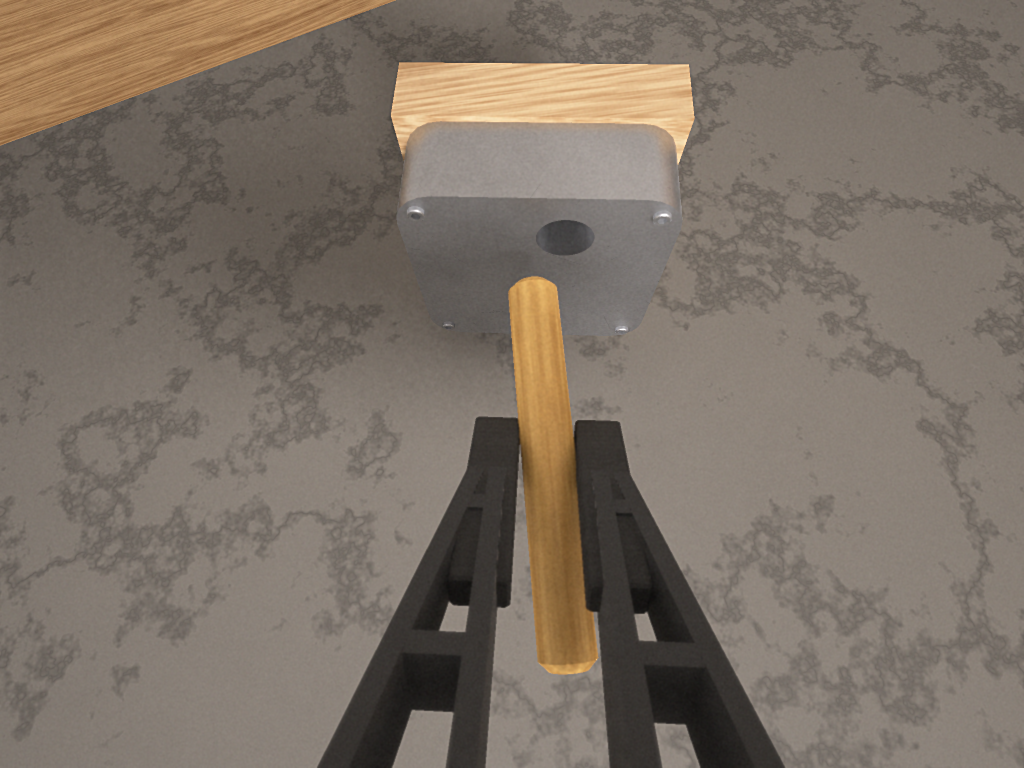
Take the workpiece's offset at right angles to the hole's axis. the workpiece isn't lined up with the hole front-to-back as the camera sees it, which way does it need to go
back, away from the camera
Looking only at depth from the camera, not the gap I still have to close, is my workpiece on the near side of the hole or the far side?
It's on the near side.
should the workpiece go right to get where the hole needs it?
yes
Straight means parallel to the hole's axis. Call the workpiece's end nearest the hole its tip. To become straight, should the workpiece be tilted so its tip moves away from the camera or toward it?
It should be tilted so its tip moves away from the camera.
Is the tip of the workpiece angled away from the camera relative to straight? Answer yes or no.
no
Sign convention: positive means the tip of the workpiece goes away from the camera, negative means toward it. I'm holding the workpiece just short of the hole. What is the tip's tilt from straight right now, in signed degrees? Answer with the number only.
-3
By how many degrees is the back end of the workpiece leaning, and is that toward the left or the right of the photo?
6°, toward the right.
